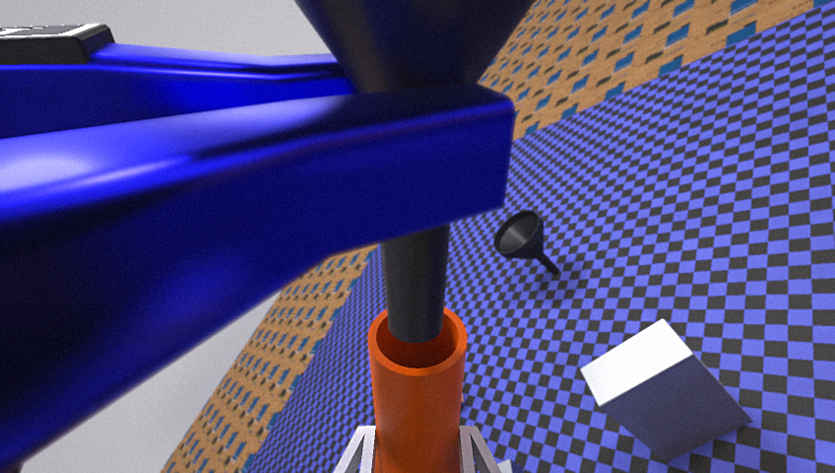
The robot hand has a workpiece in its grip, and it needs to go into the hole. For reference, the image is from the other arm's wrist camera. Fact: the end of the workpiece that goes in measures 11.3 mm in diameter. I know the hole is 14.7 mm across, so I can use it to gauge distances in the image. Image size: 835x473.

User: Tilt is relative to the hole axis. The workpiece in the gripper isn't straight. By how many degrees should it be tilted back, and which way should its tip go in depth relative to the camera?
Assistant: 7°, tip away from the camera
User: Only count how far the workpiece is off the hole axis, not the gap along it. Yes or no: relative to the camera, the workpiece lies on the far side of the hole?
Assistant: No
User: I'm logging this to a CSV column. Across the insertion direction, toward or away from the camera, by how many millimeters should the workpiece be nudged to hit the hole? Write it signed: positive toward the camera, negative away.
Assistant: -2.5
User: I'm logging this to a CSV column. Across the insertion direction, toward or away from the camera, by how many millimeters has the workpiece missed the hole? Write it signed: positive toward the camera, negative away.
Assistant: 2.5
